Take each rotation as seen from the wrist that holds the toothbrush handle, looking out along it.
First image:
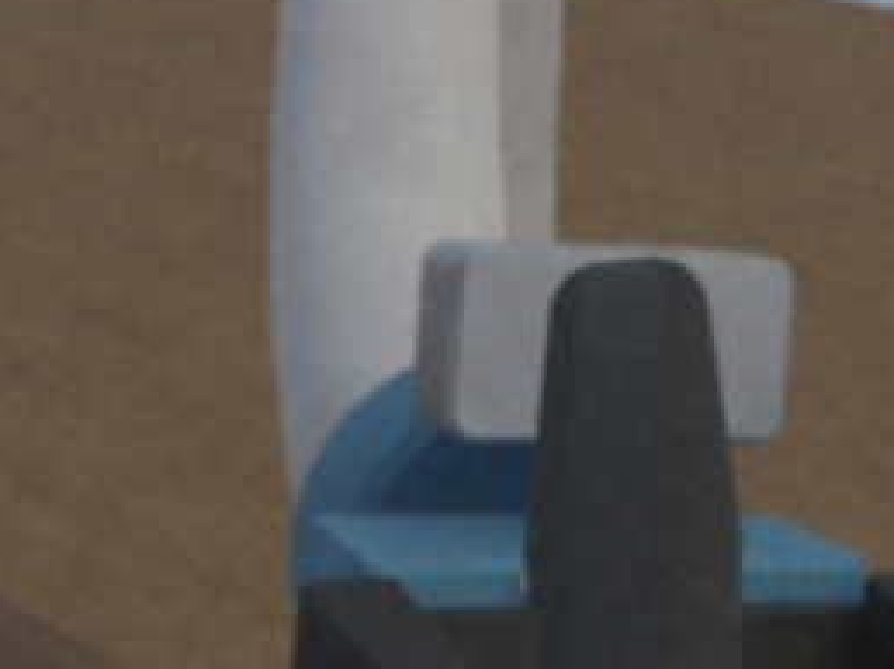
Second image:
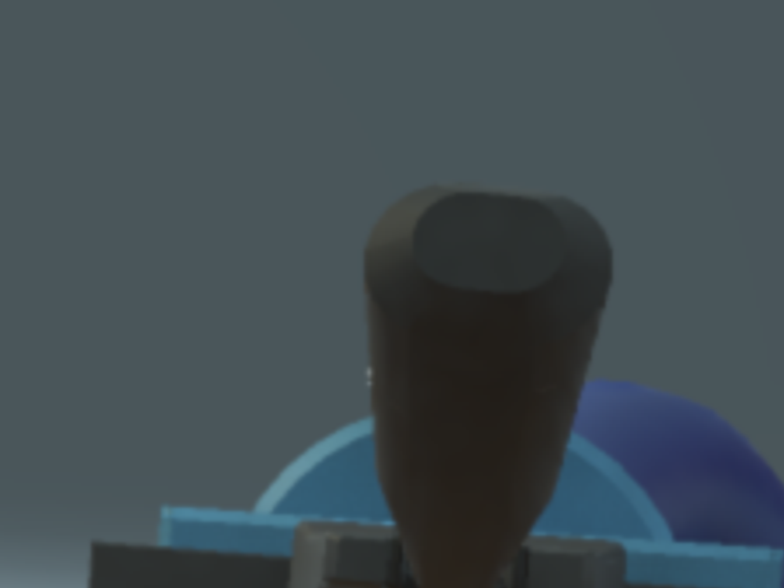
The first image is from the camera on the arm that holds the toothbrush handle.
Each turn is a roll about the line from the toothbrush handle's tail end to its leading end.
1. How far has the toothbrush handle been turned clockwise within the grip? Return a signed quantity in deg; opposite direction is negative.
-5
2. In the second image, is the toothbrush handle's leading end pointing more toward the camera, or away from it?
toward
